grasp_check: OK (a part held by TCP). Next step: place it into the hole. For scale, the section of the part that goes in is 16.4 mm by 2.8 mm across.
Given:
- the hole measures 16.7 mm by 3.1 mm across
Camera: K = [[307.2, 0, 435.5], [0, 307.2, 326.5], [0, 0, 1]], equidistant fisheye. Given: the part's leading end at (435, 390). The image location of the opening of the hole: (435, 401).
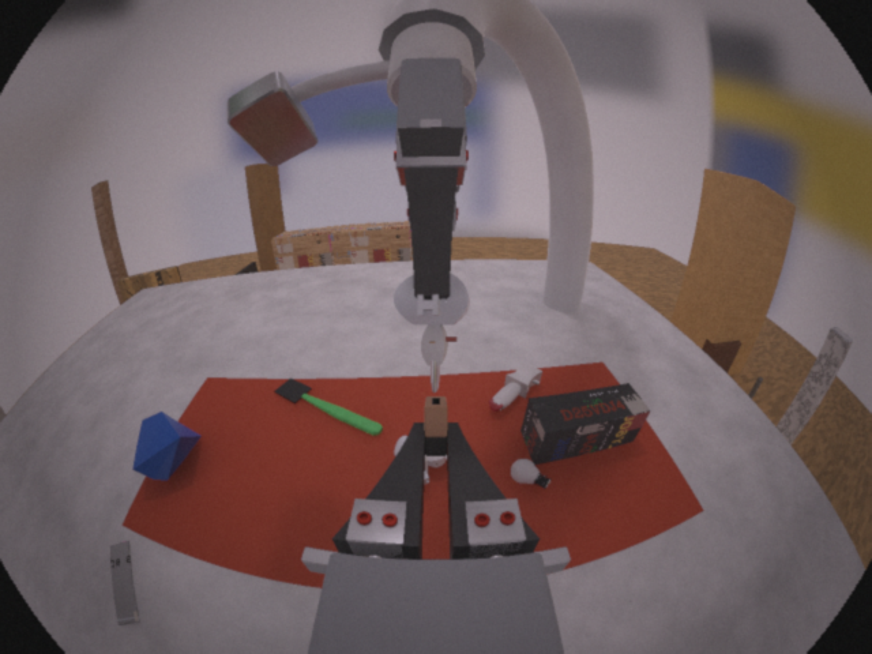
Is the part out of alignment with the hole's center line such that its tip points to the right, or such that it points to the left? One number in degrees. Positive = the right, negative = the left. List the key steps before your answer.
Tip at (435, 390)
30 mm back along its center line: (435, 328)
If it were straight, that would be at (435, 328)
The difference has a component of 0.1 px to the left
At about 2.08 px/mm, that's 0.1 / 2.08 = 0.0 mm
Its tail end leans asin(0.0 / 30) = 0° that way
Answer: 0

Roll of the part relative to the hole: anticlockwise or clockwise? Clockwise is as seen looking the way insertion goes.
clockwise

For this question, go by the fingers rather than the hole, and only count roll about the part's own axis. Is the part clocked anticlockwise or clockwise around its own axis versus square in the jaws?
clockwise

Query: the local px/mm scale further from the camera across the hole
0.4

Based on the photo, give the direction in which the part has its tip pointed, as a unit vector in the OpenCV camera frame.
[0.00, 1.00, 0.02]

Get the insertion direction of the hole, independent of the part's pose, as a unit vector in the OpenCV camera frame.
[0.00, 1.00, -0.04]

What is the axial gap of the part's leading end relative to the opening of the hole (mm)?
4.5 mm

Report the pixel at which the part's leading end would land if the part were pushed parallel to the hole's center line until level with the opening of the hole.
(435, 399)

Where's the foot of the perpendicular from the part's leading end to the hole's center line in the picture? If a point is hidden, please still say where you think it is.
(435, 391)
